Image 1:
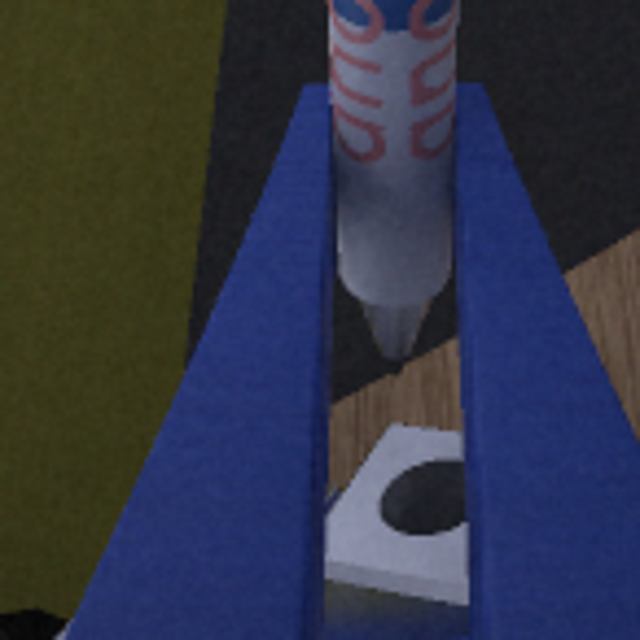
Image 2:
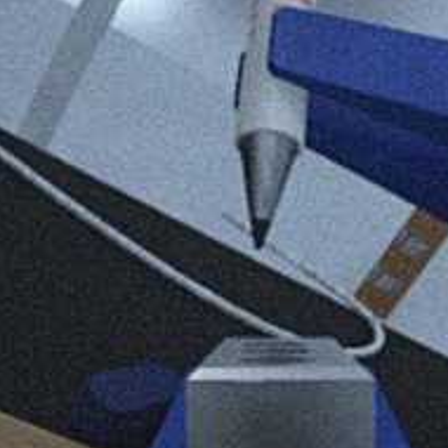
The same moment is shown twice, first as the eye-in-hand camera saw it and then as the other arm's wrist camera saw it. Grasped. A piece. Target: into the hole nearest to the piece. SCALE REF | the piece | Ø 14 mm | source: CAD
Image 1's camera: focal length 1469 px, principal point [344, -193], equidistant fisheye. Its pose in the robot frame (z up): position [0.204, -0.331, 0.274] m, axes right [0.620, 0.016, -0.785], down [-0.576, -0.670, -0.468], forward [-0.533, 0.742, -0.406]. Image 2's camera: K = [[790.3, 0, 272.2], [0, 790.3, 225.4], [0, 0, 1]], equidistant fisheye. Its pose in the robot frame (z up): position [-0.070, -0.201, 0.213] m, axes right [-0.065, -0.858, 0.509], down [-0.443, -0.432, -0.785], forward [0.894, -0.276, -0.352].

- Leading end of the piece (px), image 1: [395, 372]
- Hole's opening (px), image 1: [433, 496]
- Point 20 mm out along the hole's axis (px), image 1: [397, 396]
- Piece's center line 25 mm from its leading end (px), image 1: [394, 251]
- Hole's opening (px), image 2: [276, 359]
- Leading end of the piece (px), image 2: [258, 248]
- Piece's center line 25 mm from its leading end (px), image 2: [269, 134]
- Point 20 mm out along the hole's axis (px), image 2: [276, 255]
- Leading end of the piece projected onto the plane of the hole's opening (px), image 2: [258, 360]
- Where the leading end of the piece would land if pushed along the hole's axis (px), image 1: [433, 479]
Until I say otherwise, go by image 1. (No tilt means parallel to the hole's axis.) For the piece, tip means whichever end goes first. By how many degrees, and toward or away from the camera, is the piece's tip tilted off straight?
16 degrees, away from the camera.
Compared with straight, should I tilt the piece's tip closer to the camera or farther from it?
Closer to the camera.
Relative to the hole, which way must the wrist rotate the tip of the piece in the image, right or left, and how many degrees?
Right, 11 degrees
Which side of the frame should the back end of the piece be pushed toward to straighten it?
Left
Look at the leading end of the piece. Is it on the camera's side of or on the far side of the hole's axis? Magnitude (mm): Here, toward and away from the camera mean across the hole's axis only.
4 mm to the far side
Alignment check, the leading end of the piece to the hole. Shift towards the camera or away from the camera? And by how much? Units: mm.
4 mm towards
